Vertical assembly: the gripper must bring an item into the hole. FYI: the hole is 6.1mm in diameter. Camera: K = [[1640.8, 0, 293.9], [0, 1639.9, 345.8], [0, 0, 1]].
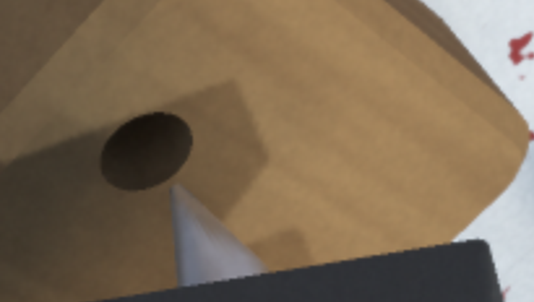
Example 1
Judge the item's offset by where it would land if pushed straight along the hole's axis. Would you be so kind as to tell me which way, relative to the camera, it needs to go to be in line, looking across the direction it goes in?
Away from the camera
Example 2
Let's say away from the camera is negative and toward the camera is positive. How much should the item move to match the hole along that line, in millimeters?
-2.8 mm
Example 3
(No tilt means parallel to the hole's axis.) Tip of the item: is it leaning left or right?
Right.
